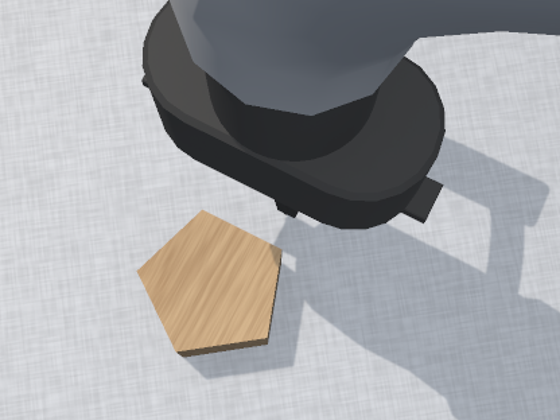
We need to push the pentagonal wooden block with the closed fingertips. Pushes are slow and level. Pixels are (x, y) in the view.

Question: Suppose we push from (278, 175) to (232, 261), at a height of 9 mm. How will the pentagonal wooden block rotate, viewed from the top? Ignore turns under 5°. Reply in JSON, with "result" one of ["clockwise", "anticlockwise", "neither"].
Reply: {"result": "neither"}
